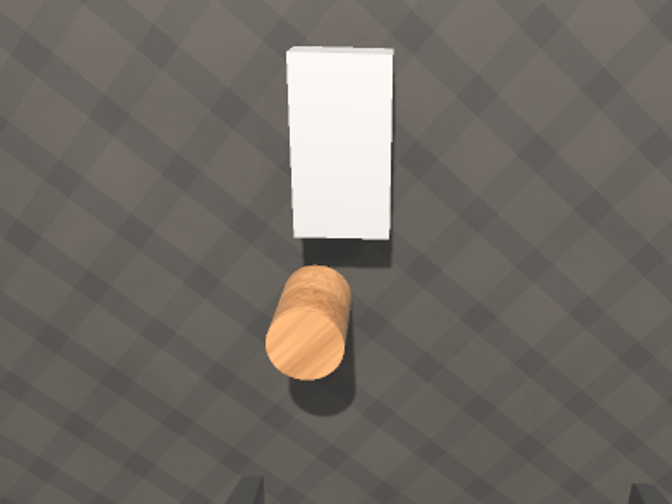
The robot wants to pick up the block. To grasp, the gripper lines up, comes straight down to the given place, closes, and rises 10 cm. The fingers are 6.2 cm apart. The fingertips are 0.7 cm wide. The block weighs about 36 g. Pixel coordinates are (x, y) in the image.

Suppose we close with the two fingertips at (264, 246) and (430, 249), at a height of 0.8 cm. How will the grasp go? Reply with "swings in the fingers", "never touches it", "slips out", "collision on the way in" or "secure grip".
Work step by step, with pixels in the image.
Way in: clear.
Between the pads: nothing. They close 0.4 cm to the side of it.
Answer: never touches it
